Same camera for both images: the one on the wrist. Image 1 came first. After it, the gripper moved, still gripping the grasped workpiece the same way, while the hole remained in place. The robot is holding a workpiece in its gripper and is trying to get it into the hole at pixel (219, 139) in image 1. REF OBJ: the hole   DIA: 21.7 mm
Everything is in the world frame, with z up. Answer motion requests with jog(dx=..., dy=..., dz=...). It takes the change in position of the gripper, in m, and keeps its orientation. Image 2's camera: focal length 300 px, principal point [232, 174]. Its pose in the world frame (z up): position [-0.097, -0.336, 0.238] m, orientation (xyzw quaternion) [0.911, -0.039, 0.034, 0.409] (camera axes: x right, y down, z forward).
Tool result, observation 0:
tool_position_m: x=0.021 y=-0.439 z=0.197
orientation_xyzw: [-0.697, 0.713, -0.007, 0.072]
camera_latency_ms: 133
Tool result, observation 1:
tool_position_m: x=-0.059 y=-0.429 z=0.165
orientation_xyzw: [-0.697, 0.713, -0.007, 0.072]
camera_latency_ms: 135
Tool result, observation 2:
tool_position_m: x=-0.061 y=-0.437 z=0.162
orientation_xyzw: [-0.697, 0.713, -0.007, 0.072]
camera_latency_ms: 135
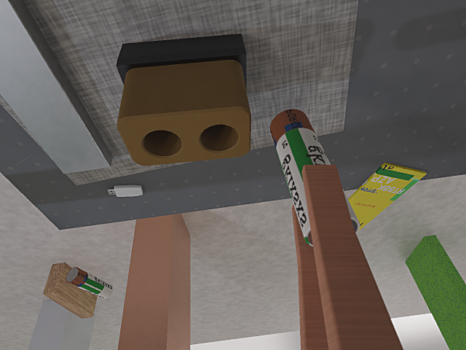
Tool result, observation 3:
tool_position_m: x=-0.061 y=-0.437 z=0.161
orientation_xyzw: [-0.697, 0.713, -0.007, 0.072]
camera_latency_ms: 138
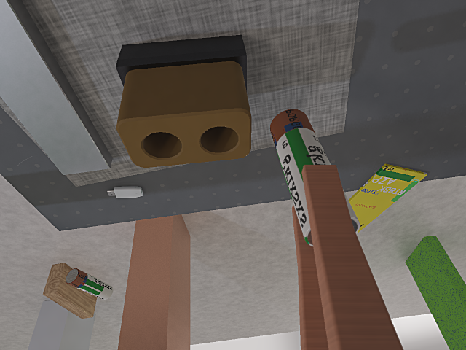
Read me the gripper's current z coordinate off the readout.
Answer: 0.161 m
